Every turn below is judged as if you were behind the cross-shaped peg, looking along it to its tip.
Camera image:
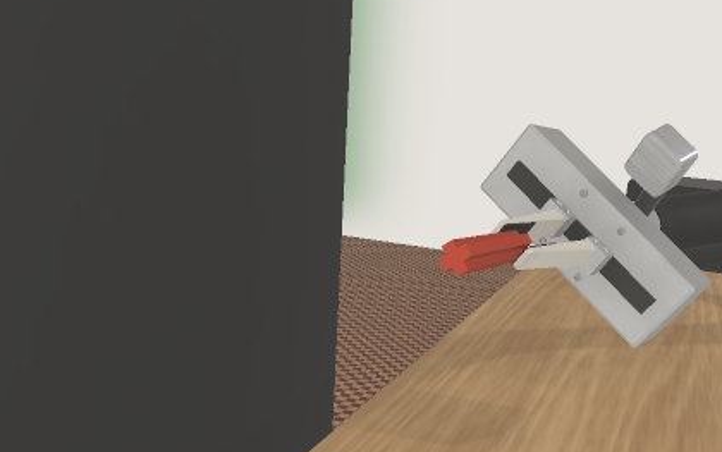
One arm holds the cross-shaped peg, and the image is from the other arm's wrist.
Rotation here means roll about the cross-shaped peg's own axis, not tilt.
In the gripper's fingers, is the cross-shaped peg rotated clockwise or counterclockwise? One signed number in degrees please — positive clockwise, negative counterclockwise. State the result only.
-17.3
